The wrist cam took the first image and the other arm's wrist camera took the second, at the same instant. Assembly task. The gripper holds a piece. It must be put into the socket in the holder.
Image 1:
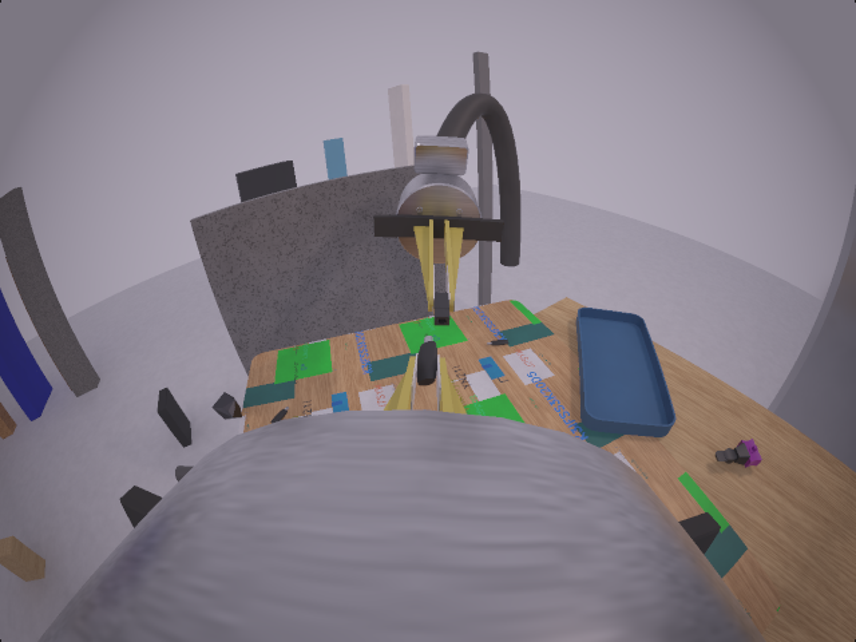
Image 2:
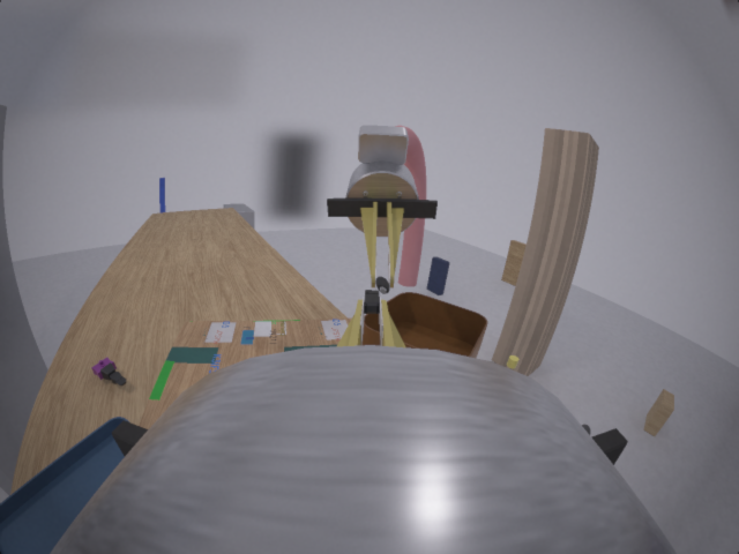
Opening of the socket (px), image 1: [441, 321]
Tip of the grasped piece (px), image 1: [428, 337]
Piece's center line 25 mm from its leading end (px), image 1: [426, 374]
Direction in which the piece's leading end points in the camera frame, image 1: [0.03, -0.63, 0.78]
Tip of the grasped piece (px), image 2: [383, 291]
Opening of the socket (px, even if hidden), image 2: [372, 295]
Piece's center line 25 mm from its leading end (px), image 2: [382, 281]
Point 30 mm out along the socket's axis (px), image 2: [372, 282]
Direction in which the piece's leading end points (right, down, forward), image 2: [-0.03, 0.24, -0.97]
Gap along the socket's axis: 12 mm
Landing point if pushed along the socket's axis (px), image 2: [383, 297]
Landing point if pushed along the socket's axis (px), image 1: [428, 322]
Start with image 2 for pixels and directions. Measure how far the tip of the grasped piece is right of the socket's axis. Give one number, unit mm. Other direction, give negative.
7
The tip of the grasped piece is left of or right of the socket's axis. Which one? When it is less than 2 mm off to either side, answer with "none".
Right
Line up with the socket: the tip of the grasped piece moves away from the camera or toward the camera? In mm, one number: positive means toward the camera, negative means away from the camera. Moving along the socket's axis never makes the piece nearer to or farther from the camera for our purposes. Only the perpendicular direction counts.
2
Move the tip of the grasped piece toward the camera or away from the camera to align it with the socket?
Toward
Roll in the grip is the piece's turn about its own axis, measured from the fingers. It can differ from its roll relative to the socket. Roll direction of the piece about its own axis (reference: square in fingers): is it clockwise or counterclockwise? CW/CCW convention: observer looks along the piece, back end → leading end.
Counterclockwise
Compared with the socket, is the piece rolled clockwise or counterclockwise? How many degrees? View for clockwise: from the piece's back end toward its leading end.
Hard to tell from this view: probably between 1 degree counterclockwise and 39 degrees counterclockwise. I'd look again from closer, or from another side.
